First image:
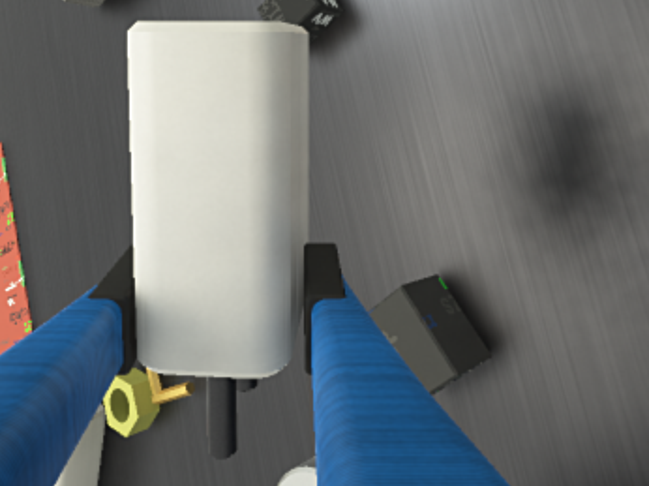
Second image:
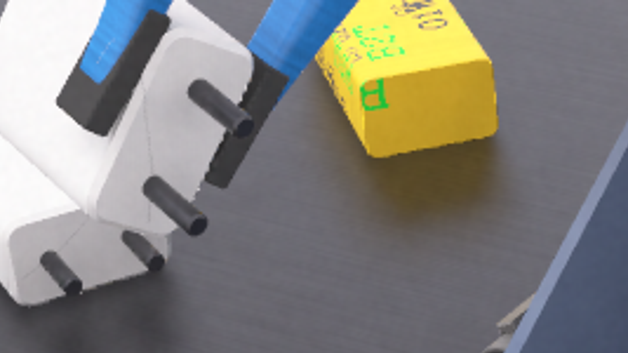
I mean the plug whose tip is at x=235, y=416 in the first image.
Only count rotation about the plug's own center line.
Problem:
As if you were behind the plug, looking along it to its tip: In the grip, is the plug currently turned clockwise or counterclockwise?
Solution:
clockwise
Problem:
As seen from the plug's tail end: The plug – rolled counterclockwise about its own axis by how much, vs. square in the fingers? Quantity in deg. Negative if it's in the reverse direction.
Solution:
-6
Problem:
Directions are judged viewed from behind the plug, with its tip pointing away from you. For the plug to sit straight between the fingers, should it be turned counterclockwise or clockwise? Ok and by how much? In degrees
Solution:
counterclockwise, 6°
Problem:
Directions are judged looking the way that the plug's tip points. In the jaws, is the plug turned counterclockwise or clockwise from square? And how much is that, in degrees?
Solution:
clockwise, 6°
